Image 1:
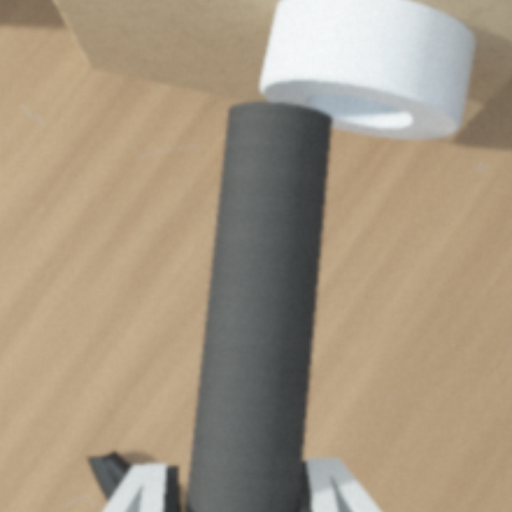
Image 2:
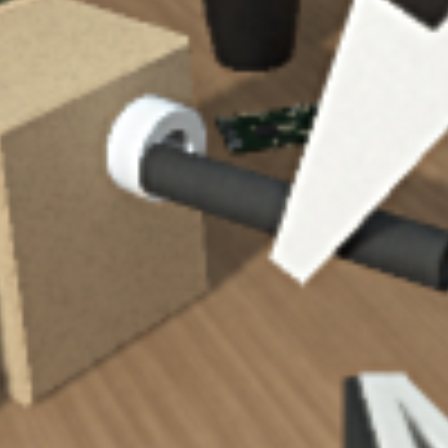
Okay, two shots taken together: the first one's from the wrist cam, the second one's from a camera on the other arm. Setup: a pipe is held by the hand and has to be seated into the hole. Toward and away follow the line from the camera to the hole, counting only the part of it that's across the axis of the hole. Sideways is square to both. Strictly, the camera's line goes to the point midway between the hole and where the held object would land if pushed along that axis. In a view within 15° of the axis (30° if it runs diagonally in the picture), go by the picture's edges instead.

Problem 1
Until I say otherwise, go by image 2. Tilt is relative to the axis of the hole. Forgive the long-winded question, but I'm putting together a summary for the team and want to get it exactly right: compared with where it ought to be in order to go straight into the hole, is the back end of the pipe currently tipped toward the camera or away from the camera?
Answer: Away
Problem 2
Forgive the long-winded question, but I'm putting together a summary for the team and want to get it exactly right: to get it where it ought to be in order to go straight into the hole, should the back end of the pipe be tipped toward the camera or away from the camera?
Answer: Toward
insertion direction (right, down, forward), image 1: [0.22, -0.95, 0.21]
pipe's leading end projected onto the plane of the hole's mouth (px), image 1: x=285, y=92
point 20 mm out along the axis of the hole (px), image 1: x=321, y=292
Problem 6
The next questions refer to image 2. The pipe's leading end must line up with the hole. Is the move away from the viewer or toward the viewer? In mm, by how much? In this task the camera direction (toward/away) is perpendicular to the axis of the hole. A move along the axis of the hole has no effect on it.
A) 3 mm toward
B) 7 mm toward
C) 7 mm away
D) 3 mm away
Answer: C
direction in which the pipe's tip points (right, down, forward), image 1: [0.11, -0.97, 0.22]
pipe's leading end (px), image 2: x=154, y=168
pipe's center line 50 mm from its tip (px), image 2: x=355, y=232
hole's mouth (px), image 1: x=358, y=111
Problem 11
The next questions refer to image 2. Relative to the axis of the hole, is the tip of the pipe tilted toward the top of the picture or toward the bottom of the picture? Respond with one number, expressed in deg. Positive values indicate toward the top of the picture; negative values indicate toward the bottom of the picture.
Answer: -4
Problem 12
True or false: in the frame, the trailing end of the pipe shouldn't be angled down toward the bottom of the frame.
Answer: False
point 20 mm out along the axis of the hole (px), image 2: x=240, y=183
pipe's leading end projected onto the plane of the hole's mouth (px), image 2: x=146, y=164
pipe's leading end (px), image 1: x=280, y=115
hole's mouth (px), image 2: x=173, y=155
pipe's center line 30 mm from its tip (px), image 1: x=252, y=401
